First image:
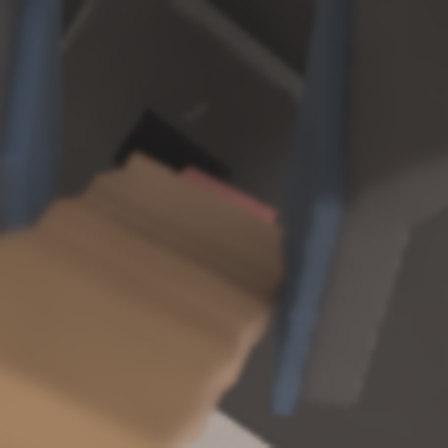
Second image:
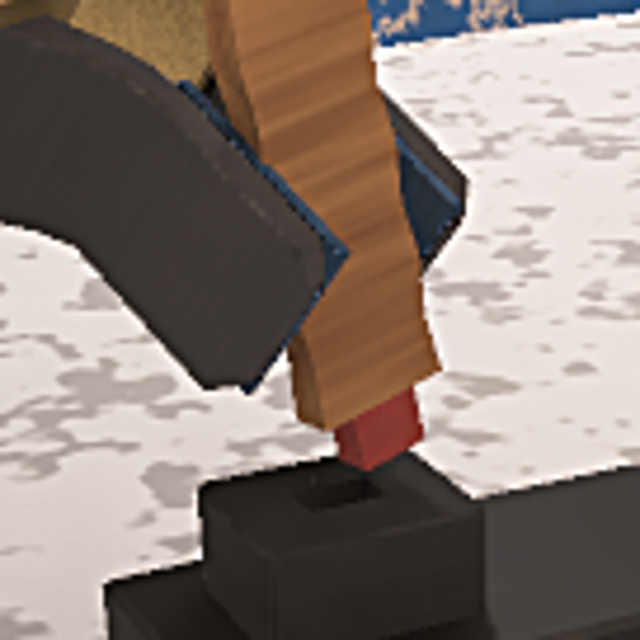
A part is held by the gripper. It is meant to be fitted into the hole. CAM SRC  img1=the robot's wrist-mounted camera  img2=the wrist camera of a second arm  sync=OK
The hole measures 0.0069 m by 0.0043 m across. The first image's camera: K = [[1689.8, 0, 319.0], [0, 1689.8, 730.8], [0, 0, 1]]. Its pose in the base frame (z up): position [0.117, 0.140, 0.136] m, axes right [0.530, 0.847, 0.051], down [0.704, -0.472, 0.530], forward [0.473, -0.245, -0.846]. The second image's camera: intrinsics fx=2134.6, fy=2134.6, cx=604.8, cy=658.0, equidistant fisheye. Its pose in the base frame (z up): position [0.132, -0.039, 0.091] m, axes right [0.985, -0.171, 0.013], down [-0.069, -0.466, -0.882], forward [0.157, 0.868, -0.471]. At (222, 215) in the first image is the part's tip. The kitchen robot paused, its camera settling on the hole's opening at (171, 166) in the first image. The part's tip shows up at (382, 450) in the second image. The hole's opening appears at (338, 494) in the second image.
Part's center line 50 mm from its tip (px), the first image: (22, 417)
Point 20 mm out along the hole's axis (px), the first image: (163, 254)
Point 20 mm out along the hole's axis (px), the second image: (329, 262)
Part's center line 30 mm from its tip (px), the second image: (306, 110)
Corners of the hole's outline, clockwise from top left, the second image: (290, 493), (366, 477), (388, 495), (310, 512)
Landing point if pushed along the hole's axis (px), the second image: (383, 484)
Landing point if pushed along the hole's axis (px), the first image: (222, 203)
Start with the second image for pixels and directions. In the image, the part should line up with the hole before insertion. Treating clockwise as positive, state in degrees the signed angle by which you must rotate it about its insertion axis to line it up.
+12°
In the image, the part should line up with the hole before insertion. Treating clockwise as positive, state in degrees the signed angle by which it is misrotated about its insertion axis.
-12°
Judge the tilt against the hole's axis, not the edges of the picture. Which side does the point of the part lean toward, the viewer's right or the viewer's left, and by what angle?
The viewer's right, 10°
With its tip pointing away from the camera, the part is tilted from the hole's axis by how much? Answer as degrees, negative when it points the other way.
5
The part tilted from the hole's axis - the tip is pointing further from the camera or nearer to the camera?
Further
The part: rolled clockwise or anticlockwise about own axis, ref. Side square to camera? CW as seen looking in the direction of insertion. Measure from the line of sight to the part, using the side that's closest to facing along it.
Anticlockwise
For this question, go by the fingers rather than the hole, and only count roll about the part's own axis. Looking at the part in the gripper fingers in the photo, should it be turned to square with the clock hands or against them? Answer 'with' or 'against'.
against
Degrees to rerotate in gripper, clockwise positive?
-18°
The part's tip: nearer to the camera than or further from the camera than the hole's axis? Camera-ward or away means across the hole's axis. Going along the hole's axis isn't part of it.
Further
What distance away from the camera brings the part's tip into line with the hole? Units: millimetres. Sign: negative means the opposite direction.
-2
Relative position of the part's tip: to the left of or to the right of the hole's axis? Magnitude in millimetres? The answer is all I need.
Right, 4 mm
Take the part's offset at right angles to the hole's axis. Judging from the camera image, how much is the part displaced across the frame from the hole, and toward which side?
4 mm toward the right
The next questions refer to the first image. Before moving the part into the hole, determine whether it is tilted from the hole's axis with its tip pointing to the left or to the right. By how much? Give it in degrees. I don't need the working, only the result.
Right, 9°
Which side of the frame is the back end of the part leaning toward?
Left
